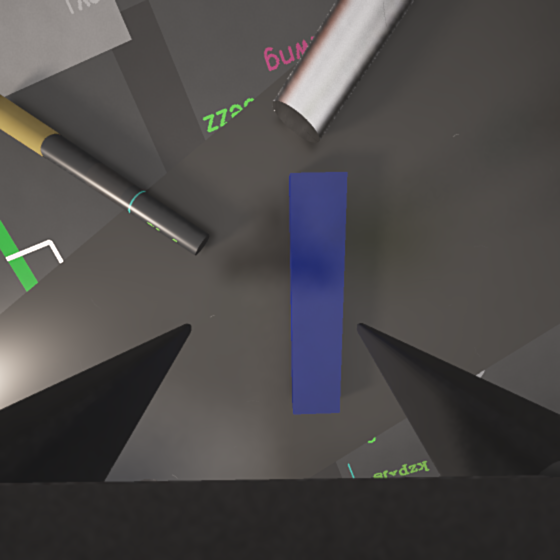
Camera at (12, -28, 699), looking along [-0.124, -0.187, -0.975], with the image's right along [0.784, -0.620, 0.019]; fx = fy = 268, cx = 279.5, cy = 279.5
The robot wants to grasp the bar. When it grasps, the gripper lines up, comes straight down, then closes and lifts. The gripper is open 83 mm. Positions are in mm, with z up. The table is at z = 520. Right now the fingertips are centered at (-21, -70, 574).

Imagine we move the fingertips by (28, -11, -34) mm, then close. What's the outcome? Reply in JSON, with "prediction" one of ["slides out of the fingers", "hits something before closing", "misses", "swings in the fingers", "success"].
{"prediction": "misses"}

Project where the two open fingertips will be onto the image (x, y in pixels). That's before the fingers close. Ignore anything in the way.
(254, 291) and (387, 291)

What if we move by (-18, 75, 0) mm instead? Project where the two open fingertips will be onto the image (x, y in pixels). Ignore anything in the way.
(49, 231) and (232, 232)

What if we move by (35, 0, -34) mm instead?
(251, 271) and (387, 271)

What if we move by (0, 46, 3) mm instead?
(120, 256) and (302, 256)

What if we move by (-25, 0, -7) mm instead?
(160, 349) and (314, 349)

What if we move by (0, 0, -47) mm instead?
(212, 299) and (336, 299)

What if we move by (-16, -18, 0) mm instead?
(193, 371) and (352, 369)

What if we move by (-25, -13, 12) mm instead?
(162, 388) and (337, 387)
